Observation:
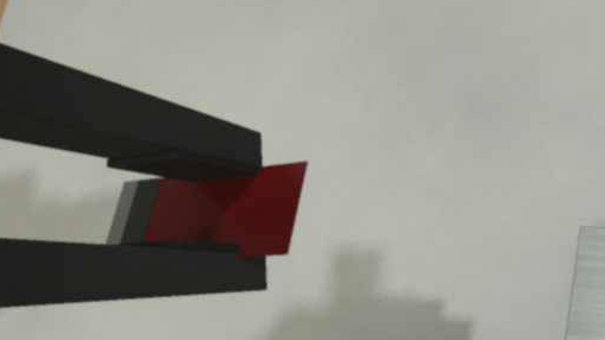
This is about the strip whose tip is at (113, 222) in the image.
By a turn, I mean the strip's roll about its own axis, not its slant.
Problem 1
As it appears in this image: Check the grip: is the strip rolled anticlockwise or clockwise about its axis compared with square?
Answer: Clockwise

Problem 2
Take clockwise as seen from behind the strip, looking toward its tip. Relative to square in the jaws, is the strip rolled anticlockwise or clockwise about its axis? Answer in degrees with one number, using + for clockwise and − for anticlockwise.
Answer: 18
